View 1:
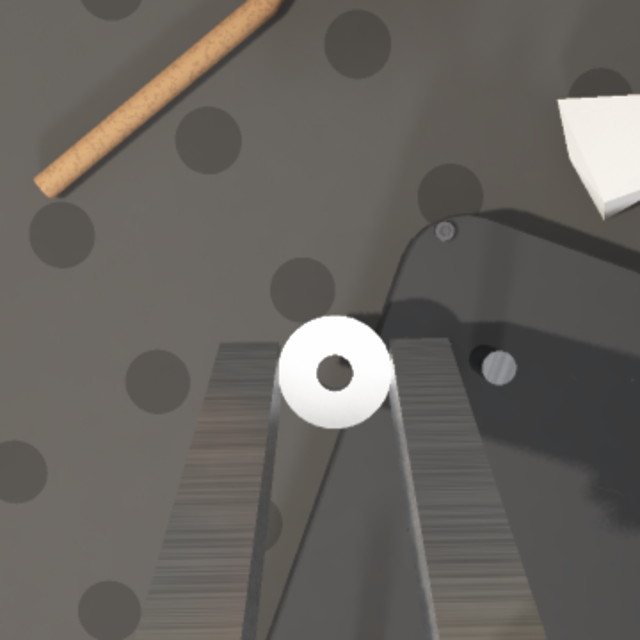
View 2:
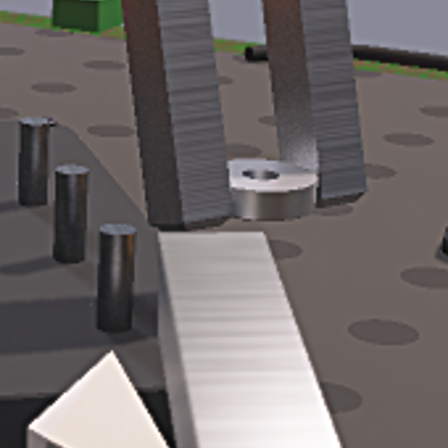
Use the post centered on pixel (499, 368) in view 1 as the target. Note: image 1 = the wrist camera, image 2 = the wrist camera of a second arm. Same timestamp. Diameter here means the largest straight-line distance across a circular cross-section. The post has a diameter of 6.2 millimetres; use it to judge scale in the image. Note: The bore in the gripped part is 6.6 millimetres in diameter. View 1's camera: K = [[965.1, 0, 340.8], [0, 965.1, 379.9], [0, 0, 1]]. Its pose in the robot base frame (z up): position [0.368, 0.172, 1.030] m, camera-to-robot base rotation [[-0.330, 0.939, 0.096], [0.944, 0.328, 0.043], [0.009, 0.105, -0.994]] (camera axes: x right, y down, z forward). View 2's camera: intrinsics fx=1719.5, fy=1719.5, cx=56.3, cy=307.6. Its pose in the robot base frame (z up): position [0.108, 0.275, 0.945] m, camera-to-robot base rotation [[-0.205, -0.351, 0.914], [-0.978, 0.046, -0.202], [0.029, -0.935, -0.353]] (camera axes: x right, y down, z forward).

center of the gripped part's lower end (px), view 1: (334, 369)
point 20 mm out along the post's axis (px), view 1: (520, 379)
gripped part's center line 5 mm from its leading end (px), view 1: (334, 372)
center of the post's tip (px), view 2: (117, 229)
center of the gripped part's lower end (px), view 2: (258, 204)
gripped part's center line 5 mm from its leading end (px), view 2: (260, 177)
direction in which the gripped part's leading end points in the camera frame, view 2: [-0.03, 0.94, 0.35]
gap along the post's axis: 0.000 m
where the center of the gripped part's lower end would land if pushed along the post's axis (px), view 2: (258, 205)
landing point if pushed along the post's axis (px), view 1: (334, 369)
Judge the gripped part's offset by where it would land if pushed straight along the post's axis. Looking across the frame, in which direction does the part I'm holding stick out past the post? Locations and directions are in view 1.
To the left.
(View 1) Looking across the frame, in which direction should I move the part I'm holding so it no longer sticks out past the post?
To the right.
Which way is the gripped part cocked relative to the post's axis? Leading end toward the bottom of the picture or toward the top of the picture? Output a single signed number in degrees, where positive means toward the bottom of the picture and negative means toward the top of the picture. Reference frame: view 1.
0
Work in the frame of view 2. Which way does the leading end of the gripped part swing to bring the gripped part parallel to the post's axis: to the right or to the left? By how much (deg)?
0°
